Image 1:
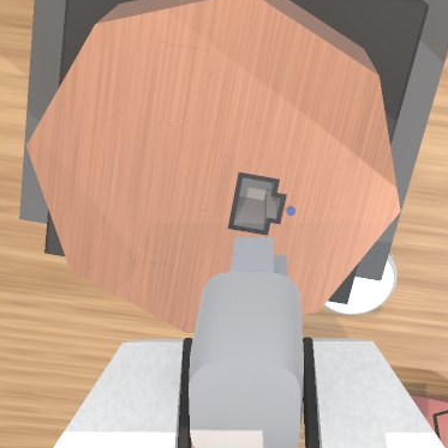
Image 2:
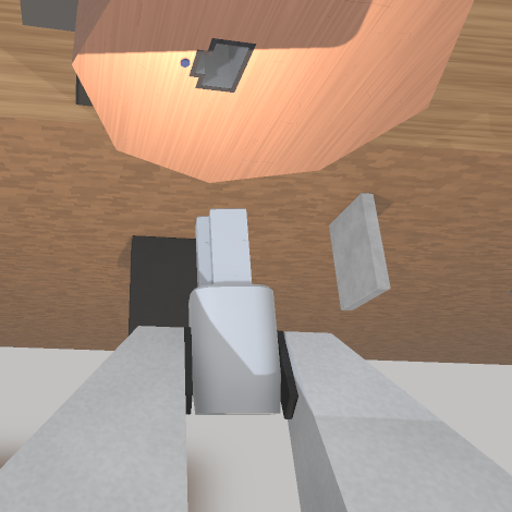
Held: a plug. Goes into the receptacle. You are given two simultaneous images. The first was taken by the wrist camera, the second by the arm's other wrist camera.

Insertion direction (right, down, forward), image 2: [0.02, -0.92, 0.38]
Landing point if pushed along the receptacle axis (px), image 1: (257,183)
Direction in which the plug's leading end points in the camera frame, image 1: [0.04, -0.30, 0.95]
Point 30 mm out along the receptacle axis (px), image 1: (250,279)
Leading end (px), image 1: (254,267)
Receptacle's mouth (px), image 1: (253,204)
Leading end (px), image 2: (224,220)
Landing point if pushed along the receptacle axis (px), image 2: (217,84)
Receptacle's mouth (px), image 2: (224,67)
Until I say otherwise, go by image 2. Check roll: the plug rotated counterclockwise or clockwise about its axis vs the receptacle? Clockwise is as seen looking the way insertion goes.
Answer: Counterclockwise
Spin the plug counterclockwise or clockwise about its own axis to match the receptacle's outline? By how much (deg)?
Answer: Clockwise, 10°
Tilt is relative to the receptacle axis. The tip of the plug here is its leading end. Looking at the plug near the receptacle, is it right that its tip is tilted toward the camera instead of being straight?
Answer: Yes
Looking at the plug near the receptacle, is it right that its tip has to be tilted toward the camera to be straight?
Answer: No
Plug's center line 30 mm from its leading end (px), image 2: (233,378)
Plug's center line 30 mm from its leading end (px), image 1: (246,381)
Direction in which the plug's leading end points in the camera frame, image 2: [0.00, -0.94, 0.33]
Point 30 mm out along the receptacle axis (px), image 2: (231,190)
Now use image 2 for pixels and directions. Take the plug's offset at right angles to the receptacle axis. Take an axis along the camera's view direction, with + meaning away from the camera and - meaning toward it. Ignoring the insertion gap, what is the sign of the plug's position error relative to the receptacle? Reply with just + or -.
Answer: +
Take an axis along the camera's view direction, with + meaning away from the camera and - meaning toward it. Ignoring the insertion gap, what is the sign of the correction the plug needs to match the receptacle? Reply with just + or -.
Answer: -
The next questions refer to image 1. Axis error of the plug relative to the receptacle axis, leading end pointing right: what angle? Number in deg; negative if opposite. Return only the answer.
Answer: 1
